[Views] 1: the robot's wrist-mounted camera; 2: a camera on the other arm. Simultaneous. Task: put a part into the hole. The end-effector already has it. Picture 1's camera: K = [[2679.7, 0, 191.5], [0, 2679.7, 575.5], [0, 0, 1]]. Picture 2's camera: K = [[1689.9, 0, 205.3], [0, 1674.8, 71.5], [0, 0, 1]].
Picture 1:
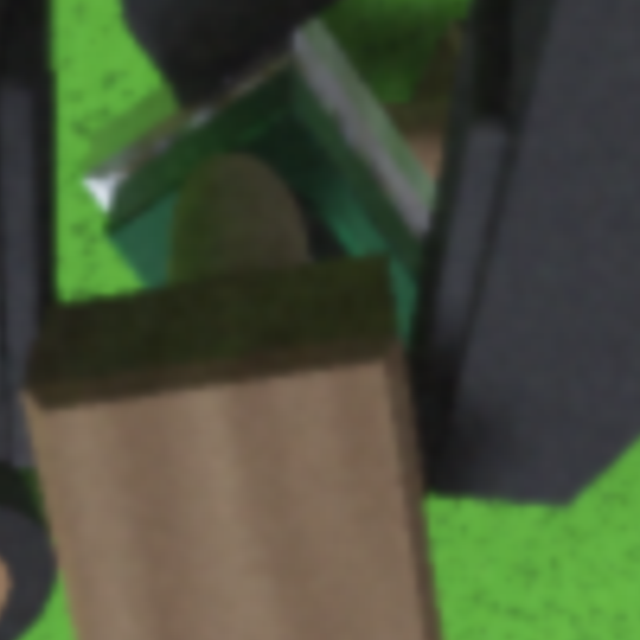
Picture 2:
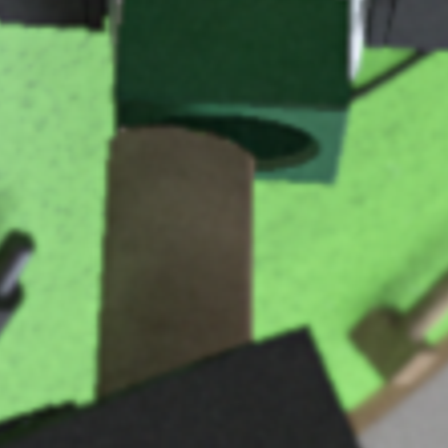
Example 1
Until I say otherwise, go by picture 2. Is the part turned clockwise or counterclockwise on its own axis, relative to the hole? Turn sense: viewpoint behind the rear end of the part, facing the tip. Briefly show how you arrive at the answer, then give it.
Across its tip, its midline runs from (116, 133) to (244, 164)
Matched to the hole, that would run from (110, 147) to (252, 150)
So it's rolled about 26° clockwise
Answer: clockwise
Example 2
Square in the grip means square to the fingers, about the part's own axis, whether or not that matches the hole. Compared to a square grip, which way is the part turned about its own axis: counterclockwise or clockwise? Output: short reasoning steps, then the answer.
Across its tip, its midline runs from (116, 133) to (244, 164)
Square in the fingers, that would run from (125, 127) to (234, 169)
So it's rolled about 14° counterclockwise
Answer: counterclockwise
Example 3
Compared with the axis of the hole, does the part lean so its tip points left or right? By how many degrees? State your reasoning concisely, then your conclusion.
Tip at (181, 149)
10 mm back along its center line: (178, 260)
If it were straight, that would be at (173, 259)
The difference has a component of 5.1 px right
At about 12.45 px/mm, that's 5.1 / 12.45 = 0.4 mm
Its rear end leans asin(0.4 / 10) = 2° that way, so its tip points left
Answer: 2° left
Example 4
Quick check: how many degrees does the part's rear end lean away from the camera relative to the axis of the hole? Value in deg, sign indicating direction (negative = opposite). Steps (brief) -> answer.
Tip at (181, 149)
10 mm back along its center line: (178, 260)
If it were straight, that would be at (173, 259)
The difference has a component of 0.4 px away from the camera
At about 4.74 px/mm, that's 0.4 / 4.74 = 0.1 mm
Its rear end leans asin(0.1 / 10) = 1° that way, so its tip points toward the camera
Answer: +1
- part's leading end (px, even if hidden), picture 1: (239, 249)
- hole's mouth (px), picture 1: (284, 289)
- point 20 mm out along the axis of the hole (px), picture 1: (283, 401)
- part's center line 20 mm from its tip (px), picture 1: (239, 370)
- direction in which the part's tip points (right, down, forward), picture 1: [0.02, -0.45, 0.89]
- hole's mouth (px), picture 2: (228, 144)
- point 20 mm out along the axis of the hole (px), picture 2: (214, 373)
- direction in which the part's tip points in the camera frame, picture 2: [0.02, -0.88, 0.48]
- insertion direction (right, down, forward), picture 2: [0.06, -0.87, 0.48]
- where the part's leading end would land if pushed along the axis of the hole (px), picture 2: (181, 144)
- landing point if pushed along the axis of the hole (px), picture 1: (239, 247)
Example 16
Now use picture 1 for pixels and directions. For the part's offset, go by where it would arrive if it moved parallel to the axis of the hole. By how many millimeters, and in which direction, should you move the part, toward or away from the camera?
2.7 mm away from the camera
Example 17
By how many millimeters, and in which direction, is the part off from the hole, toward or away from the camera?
2.7 mm toward the camera
